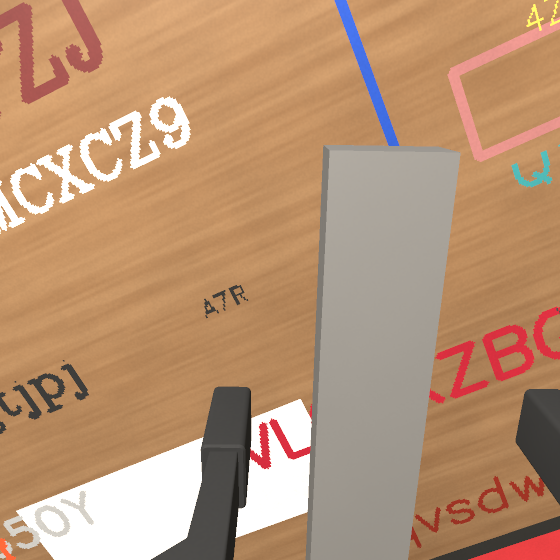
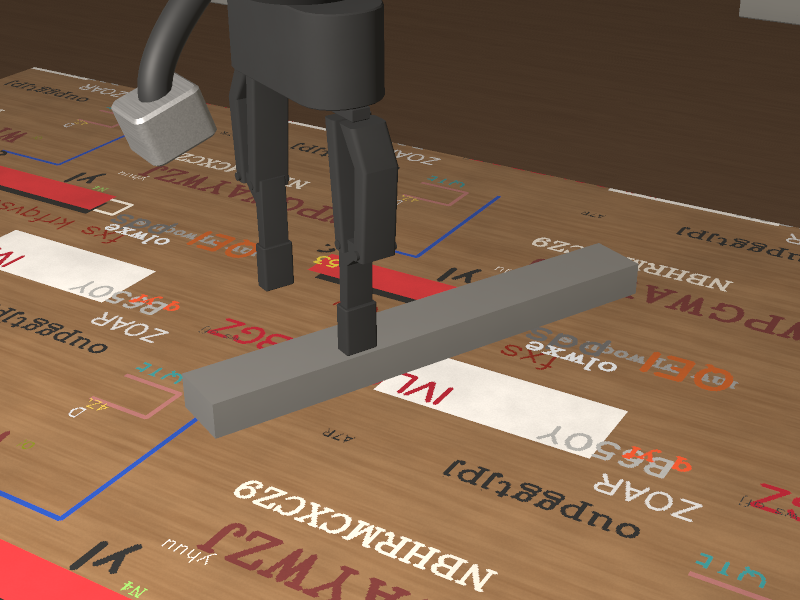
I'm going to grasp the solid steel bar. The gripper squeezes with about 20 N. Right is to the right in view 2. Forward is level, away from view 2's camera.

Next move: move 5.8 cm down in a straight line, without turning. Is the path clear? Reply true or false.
false
